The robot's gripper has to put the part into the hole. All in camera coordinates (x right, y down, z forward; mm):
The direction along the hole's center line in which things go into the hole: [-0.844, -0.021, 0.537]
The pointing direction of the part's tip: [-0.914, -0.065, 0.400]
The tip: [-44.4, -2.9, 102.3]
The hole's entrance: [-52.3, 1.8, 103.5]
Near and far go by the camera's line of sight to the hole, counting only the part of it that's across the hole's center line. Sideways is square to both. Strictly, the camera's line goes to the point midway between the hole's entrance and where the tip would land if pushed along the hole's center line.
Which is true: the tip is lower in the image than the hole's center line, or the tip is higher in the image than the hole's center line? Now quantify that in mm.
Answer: higher, 4.9 mm

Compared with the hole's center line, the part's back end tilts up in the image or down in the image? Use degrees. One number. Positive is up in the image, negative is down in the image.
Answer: -2

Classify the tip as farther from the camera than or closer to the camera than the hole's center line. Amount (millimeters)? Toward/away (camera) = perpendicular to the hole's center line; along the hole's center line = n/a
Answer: farther, 3.1 mm

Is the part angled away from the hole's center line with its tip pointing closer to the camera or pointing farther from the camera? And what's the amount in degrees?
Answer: closer, 9°
